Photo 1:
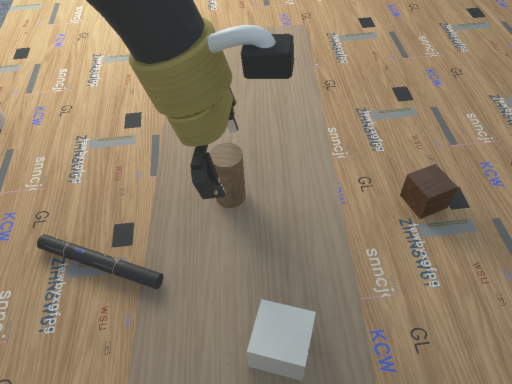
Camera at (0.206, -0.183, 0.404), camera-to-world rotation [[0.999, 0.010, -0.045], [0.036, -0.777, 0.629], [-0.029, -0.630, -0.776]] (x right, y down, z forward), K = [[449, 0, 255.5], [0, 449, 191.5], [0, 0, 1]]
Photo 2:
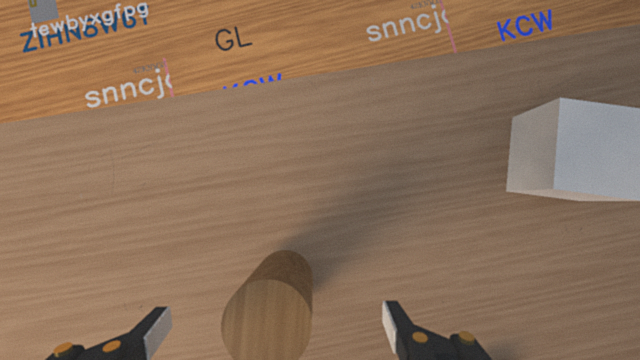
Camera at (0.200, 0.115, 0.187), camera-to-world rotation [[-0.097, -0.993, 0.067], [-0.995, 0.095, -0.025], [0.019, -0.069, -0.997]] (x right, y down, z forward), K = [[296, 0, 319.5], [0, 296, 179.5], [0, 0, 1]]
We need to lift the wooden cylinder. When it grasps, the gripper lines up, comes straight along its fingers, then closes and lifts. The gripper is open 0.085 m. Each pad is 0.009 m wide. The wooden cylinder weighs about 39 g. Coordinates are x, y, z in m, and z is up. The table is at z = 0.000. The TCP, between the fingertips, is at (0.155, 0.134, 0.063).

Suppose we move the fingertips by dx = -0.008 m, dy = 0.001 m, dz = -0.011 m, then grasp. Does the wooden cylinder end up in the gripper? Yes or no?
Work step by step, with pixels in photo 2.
Open fingertips: (183, 325) and (377, 319)
Their height above the table: 0.053 m
Way in: clear.
The fingers overlap it by 0.018 m from their tips.
Width at the pads: 0.034 m
Once gripped, the pads press on it about 5° from head-on.
Weight: about 39 g
Center of mass: (277, 296)
The pads can hold that.
Answer: Yes

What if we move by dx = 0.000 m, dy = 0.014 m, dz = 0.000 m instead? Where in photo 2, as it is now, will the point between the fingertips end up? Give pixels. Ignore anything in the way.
(242, 317)
